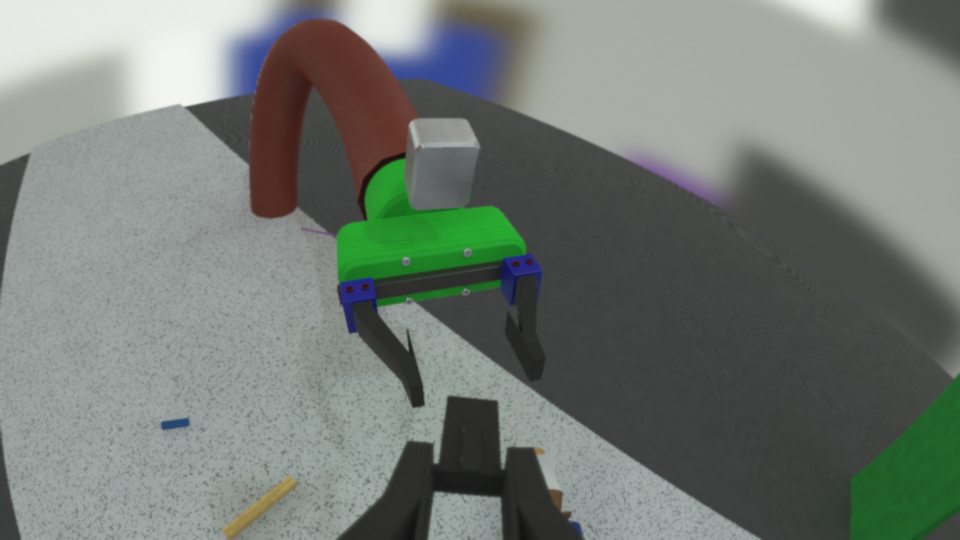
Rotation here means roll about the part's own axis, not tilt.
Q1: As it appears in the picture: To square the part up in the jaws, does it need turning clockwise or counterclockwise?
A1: counterclockwise
